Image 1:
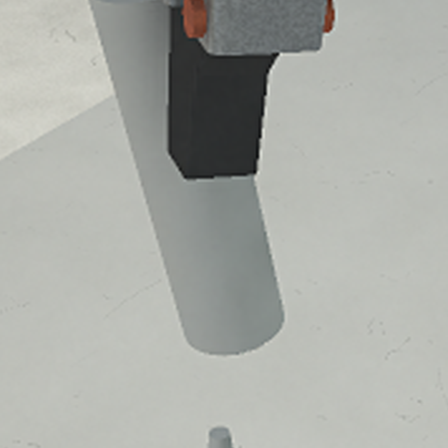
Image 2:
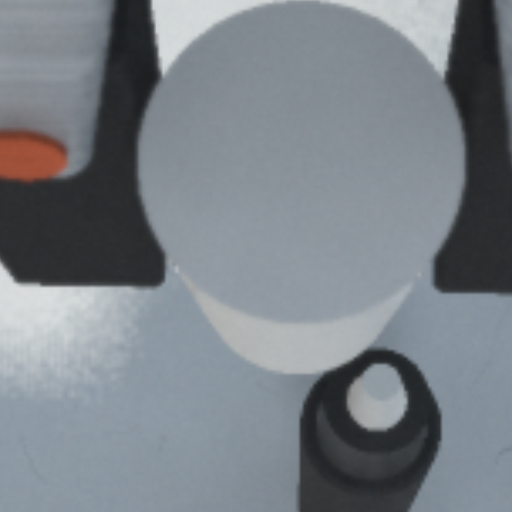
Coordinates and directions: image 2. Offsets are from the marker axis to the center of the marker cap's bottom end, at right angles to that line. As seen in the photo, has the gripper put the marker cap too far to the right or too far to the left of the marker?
It has put it too far to the left.

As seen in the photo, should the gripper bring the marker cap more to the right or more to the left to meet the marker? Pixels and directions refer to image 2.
It should bring it more to the right.

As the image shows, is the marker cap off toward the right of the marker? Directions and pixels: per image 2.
No

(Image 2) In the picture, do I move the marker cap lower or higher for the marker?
Move it lower in the picture.

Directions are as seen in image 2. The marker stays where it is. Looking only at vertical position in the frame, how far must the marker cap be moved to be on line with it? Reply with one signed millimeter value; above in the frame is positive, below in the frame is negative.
-6.0 mm

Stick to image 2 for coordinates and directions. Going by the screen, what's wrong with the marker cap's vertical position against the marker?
It's high

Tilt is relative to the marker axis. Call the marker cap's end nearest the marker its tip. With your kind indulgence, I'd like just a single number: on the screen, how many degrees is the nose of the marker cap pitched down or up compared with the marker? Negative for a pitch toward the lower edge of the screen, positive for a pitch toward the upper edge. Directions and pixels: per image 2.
+9°

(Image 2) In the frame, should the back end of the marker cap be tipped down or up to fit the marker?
up

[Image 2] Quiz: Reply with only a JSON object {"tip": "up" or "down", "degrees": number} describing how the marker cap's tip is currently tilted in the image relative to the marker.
{"tip": "up", "degrees": 9}
